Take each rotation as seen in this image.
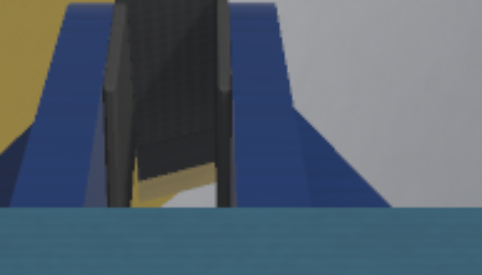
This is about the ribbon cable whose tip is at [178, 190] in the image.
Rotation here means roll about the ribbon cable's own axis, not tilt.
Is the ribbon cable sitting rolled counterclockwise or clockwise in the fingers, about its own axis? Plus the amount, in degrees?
17 degrees counterclockwise
